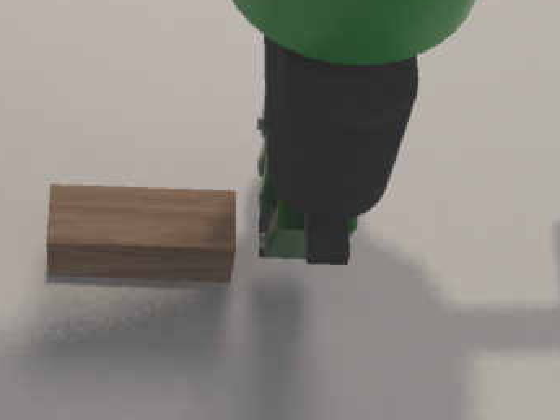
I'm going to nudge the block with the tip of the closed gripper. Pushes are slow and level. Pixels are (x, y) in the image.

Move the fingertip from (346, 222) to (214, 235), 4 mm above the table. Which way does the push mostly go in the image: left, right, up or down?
left

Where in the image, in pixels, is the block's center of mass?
(140, 233)

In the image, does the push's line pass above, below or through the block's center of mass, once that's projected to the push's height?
Through it

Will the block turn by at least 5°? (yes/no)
no
